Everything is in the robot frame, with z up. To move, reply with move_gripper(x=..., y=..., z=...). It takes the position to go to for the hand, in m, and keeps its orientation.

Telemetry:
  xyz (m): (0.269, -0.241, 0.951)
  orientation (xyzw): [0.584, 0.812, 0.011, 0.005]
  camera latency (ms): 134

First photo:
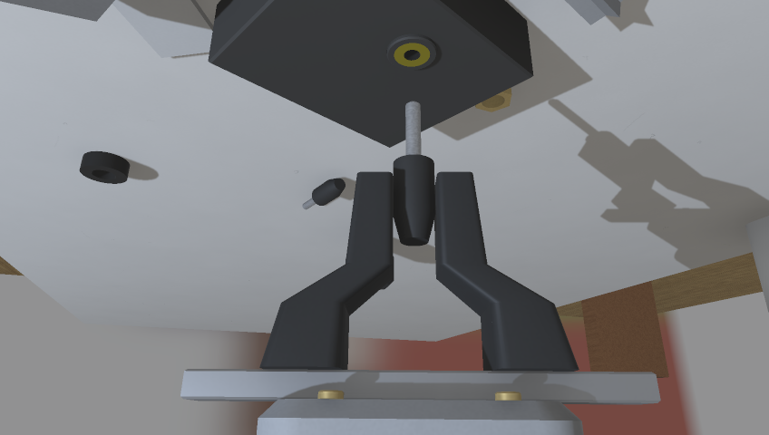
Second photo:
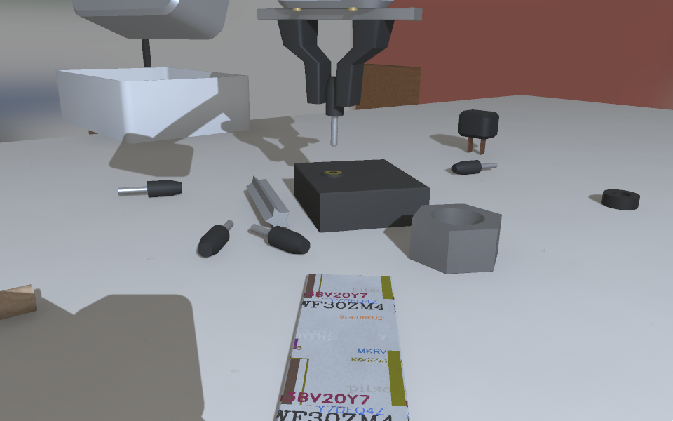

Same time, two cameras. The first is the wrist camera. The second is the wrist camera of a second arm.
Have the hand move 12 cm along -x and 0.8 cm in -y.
move_gripper(x=0.149, y=-0.249, z=0.951)
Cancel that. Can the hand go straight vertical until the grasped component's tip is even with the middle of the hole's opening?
move_gripper(x=0.269, y=-0.241, z=0.935)
